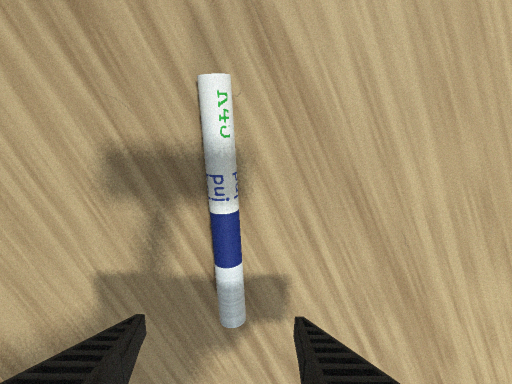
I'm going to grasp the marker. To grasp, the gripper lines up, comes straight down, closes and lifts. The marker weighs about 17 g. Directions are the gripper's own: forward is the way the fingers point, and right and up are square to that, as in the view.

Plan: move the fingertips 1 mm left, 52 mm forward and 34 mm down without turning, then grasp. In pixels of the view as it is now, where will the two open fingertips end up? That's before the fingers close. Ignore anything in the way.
(177, 309) and (277, 310)

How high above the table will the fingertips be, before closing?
5 mm

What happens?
It's held firmly, and lifts cleanly.

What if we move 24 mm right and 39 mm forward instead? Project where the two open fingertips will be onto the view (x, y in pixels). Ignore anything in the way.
(214, 273) and (326, 275)

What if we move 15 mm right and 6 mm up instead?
(181, 312) and (330, 314)

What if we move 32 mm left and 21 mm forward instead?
(94, 292) and (223, 294)

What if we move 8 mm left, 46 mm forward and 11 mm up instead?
(157, 246) and (268, 249)

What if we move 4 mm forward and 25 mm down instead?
(152, 363) and (288, 365)

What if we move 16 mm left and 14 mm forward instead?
(121, 301) and (255, 303)

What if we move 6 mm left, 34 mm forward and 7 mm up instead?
(154, 266) and (273, 269)

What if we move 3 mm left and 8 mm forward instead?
(145, 310) and (284, 312)
